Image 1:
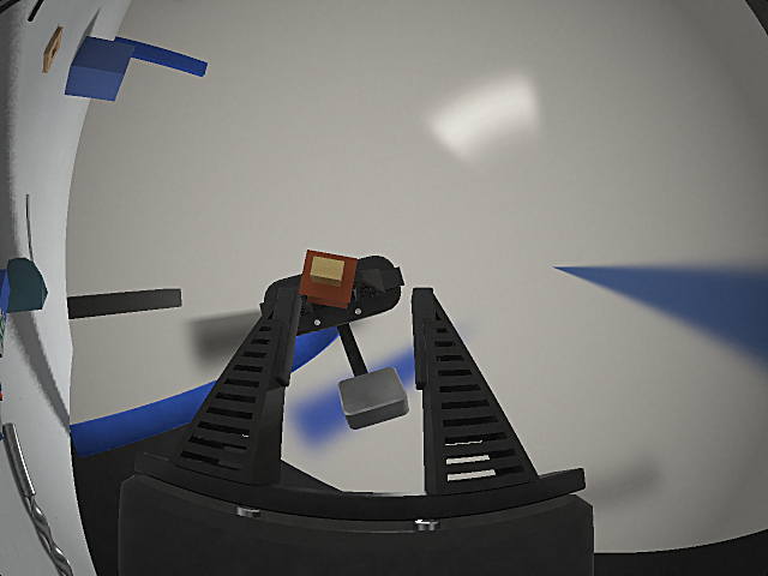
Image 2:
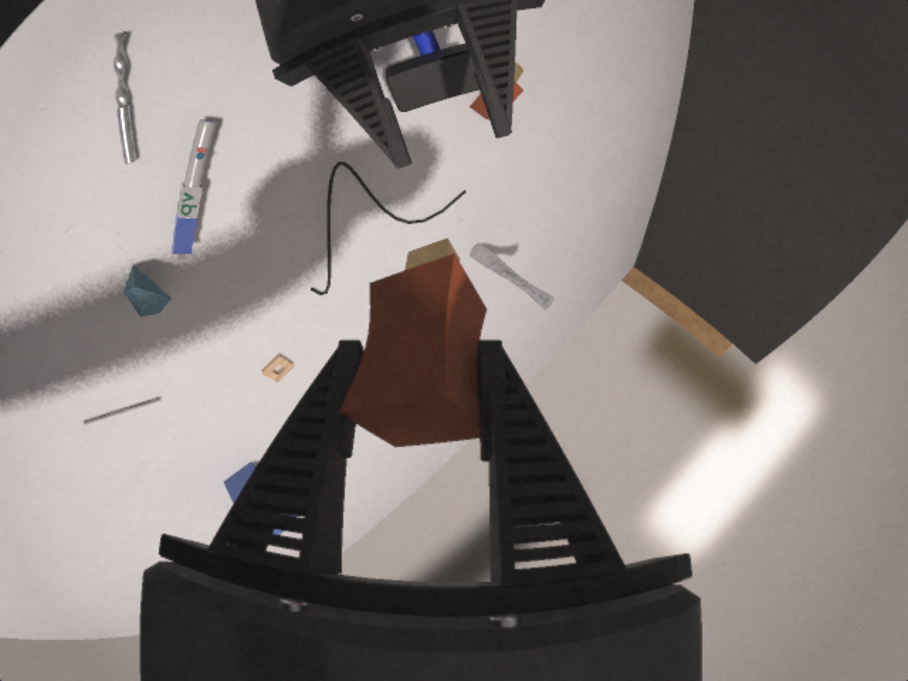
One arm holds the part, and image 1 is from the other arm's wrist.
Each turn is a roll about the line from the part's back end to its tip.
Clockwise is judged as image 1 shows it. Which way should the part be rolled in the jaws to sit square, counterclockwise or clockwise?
Counterclockwise
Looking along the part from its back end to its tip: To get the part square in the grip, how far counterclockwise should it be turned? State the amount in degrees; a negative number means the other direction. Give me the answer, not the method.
-25
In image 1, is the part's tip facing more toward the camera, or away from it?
Toward
